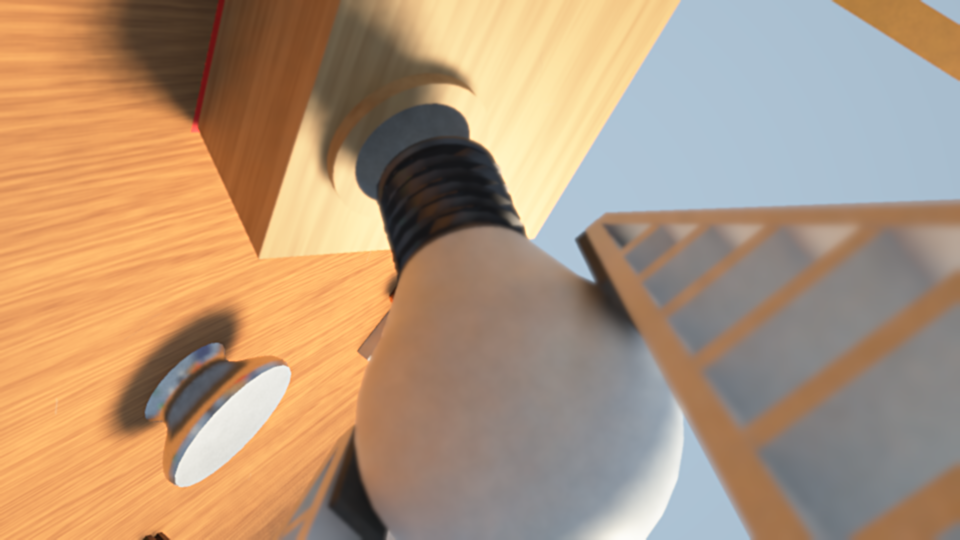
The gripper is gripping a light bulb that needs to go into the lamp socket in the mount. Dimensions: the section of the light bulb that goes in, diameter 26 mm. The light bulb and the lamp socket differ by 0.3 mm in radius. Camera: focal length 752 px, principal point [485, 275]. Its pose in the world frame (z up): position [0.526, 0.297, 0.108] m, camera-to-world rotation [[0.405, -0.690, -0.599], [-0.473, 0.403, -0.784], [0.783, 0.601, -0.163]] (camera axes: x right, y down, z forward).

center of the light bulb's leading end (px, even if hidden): [437, 182]
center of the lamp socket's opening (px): [414, 155]
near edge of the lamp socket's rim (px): [388, 118]
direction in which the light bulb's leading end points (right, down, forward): [-0.26, -0.74, 0.62]
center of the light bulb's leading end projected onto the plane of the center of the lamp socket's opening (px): [417, 152]
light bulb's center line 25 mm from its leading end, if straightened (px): [498, 270]
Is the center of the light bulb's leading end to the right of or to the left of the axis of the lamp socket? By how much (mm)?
right, 0.9 mm
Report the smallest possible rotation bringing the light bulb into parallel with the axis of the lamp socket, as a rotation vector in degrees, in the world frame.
[14, 2, -1]
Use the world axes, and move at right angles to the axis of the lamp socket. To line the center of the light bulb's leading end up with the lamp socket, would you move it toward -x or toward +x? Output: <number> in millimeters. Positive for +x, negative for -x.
-0.8
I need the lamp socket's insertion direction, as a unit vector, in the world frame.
[0.00, -0.46, -0.89]
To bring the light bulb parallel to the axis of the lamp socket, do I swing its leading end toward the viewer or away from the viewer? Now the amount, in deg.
toward, 9.2°
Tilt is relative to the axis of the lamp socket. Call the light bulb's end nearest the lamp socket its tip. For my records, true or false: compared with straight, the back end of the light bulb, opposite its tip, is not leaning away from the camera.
True
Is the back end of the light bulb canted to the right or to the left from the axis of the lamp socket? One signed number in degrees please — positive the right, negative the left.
-11.2
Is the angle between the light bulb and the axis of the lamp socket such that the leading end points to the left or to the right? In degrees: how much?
right, 11.2°
